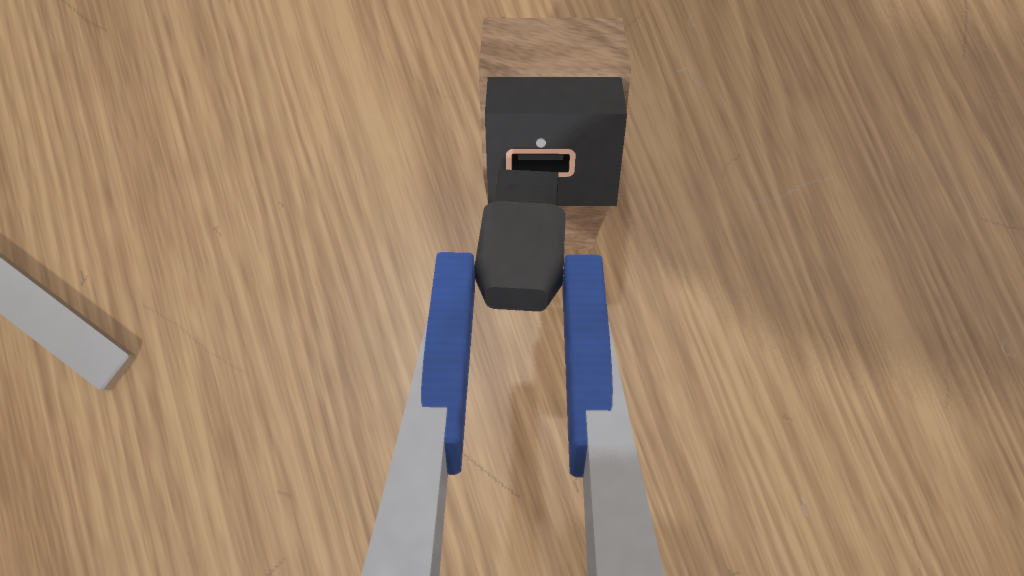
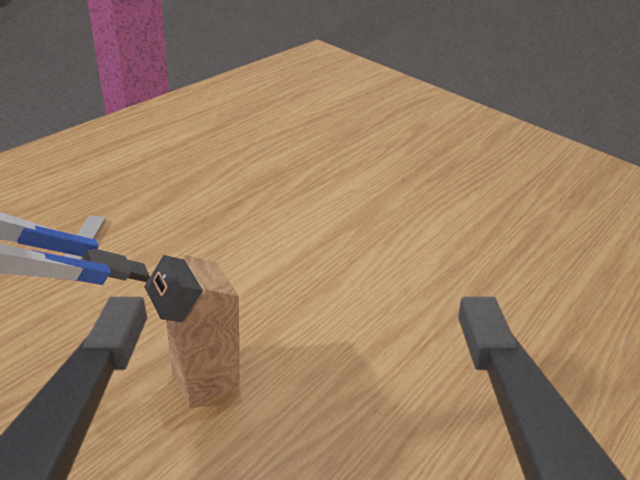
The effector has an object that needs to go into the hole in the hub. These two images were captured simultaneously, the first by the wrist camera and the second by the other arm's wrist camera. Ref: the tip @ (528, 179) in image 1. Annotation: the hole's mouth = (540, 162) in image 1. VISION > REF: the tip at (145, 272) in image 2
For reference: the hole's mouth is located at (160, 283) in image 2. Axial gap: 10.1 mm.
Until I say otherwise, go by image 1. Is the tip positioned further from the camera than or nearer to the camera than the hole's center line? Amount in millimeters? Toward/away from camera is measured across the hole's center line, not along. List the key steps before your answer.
Image 1: tip at (528, 179), hole at (540, 162)
Image 2: tip at (145, 272), hole at (160, 283)
Let g be the gap along the axis, d the offset away from image 1's camera, and s the offset to the right in image 1
s ≈ -2.5 mm
In image 1 it looks 3.1 mm out along the axis: 0.58 g + 0.81 d + 0.01 s = 3.1
In image 2 it looks 8.7 mm out along the axis: 0.84 g + 0.29 d - 0.45 s = 8.7
Solving: g = 10.2 mm, d = -3.5 mm
So: nearer, 3.5 mm
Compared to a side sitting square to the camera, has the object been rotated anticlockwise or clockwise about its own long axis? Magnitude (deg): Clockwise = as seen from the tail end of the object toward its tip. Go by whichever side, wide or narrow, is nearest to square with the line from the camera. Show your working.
Across its tip, its midline runs from (498, 177) to (558, 180)
Square to the camera, that would run from (498, 176) to (558, 182)
So it's rolled about 3° anticlockwise
So: anticlockwise, 3°
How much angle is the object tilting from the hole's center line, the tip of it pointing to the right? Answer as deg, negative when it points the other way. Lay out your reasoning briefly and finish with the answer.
Tip at (528, 179)
30 mm back along its center line: (517, 284)
If it were straight, that would be at (527, 284)
The difference has a component of 9.7 px to the left
At about 5.81 px/mm, that's 9.7 / 5.81 = 1.7 mm
Its tail end leans asin(1.7 / 30) = 3° that way, so its tip points to the right
So: 3
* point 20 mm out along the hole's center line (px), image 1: (541, 224)
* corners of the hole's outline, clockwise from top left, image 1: (511, 153), (570, 153), (569, 172), (511, 172)
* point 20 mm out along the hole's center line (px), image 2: (128, 277)
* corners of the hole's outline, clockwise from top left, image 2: (158, 273), (166, 287), (161, 293), (154, 280)
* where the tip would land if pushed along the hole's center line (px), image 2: (161, 276)
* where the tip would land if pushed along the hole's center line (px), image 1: (528, 149)
